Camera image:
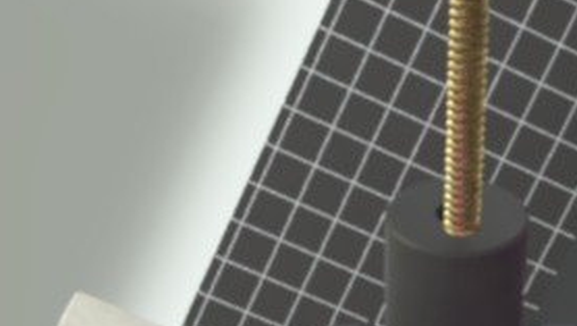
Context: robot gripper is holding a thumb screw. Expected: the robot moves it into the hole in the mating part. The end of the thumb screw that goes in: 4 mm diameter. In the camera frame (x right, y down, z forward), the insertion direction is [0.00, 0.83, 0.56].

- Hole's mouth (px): (456, 213)
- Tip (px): (461, 228)
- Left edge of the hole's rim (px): (434, 212)
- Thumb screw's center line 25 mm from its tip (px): (469, 15)
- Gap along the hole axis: 2 mm
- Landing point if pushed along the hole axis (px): (461, 246)
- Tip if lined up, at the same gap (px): (457, 194)
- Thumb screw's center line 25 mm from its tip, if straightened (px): (469, 15)

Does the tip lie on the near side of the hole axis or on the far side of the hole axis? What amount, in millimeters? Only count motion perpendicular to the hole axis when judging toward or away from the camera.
Near side, 7 mm

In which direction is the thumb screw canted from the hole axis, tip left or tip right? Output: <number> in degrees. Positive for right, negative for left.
0

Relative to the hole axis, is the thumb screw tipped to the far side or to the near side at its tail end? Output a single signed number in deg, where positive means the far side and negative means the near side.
0
